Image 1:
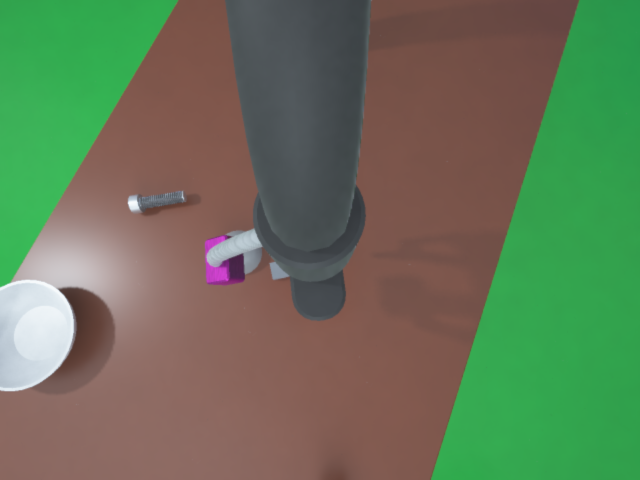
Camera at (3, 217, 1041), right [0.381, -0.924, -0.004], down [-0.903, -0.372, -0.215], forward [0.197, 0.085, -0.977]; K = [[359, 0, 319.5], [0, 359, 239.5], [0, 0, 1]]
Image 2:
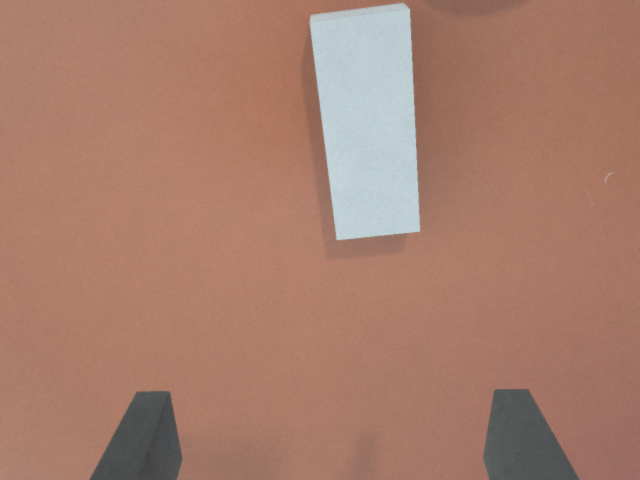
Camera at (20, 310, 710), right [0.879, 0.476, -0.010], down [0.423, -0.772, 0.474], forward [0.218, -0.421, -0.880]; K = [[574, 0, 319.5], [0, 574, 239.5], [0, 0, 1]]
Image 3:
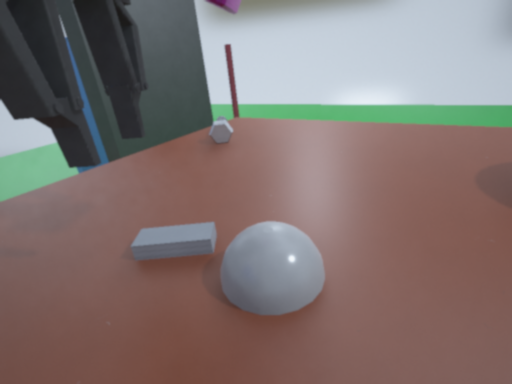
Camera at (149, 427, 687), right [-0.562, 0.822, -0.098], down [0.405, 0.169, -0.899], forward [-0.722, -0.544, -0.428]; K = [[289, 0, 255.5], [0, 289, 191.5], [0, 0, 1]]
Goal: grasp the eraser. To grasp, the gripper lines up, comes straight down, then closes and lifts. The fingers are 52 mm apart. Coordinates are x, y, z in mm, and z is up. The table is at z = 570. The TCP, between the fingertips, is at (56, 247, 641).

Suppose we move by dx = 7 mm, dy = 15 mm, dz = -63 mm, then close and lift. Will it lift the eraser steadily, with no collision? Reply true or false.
true
